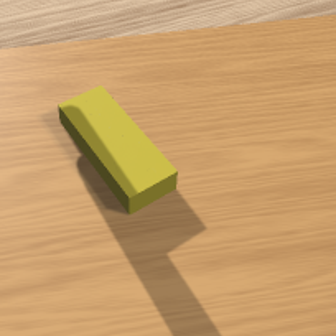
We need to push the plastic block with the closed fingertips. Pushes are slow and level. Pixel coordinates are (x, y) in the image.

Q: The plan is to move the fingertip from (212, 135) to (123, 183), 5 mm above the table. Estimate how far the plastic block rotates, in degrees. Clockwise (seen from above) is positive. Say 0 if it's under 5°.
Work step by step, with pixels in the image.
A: In the image, it goes mostly left.
The center of mass is at (114, 144).
The push's line passes below the center of mass.
Pushing left, below the center of mass, turns it clockwise.
Answer: 38
